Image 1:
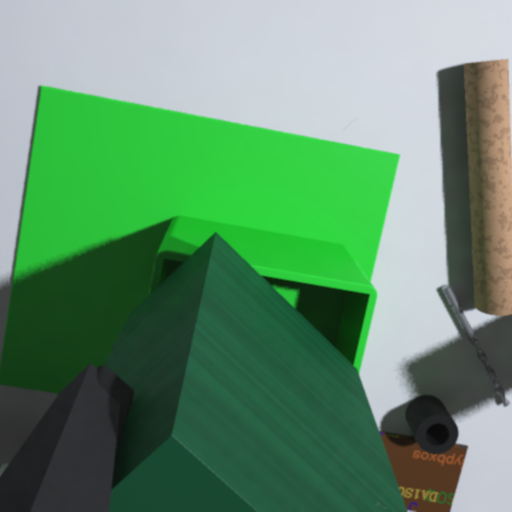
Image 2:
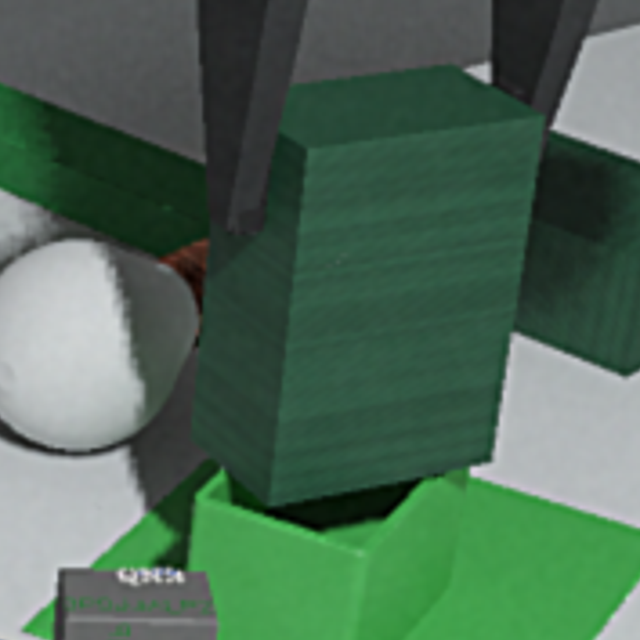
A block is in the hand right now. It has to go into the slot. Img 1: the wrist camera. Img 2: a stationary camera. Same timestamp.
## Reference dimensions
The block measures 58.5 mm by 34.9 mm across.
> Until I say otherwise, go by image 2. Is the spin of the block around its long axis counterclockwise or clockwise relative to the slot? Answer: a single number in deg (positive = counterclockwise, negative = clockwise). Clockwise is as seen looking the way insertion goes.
-35
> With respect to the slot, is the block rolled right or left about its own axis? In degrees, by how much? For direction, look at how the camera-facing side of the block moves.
Left, 35 degrees
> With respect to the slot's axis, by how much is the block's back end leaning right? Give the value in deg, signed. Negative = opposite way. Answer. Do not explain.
-1
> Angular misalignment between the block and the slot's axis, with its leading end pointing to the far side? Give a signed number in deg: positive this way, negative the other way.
-2
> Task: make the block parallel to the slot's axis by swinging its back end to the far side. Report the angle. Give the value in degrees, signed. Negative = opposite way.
-2
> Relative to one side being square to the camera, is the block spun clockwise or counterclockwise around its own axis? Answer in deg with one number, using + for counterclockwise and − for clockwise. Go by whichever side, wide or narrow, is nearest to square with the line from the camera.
35
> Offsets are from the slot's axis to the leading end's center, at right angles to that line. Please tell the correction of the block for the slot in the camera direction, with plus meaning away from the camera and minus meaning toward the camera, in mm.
-3 mm
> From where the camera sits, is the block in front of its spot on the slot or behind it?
behind
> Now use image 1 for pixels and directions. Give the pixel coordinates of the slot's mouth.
[255, 336]
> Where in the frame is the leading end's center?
[244, 341]
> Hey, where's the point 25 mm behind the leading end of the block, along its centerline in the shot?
[243, 394]
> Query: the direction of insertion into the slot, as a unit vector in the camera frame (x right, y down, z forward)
[-0.05, -0.13, 0.99]
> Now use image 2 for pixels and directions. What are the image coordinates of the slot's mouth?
[338, 465]
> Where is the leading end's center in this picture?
[340, 451]
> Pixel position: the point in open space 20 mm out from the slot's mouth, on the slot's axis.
[350, 387]
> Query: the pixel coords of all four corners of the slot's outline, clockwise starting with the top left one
[205, 496], [318, 391], [465, 436], [360, 547]
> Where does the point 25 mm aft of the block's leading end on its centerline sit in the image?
[352, 351]
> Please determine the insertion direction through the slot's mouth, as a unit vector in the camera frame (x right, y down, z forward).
[-0.04, 0.85, 0.53]
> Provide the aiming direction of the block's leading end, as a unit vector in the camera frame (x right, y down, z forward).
[-0.03, 0.87, 0.50]
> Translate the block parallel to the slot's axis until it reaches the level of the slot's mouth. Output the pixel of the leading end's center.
[339, 458]
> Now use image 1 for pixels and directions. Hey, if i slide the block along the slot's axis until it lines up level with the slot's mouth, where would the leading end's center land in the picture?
[244, 338]
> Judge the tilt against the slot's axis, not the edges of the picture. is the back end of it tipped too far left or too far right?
left
